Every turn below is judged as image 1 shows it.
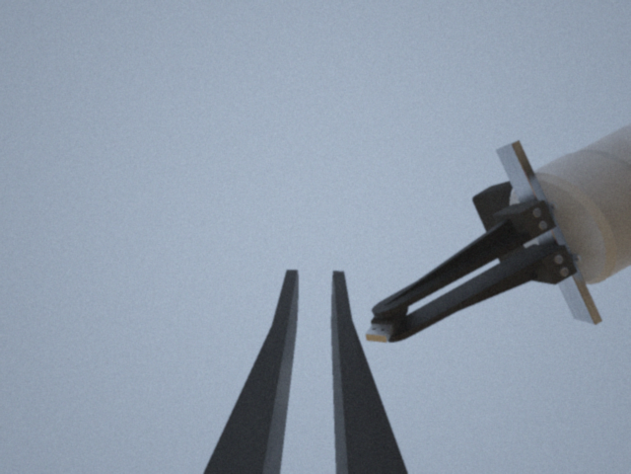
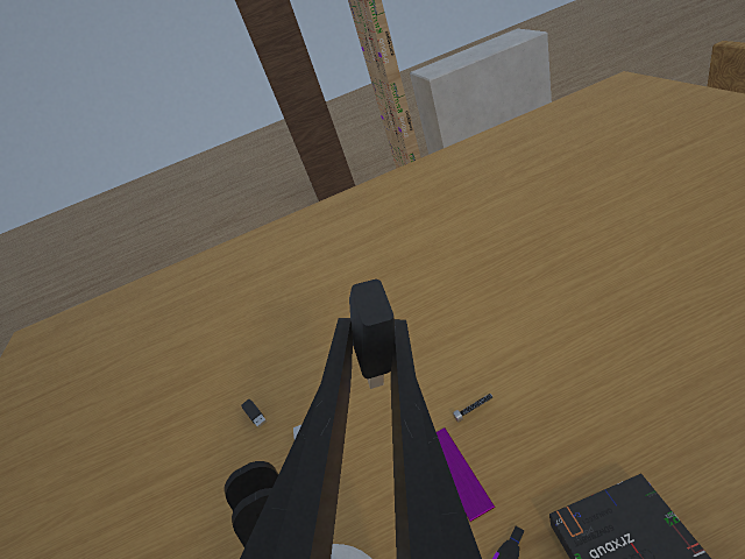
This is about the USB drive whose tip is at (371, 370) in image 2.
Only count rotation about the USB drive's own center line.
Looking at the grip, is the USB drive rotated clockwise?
Yes
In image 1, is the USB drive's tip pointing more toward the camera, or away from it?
Toward
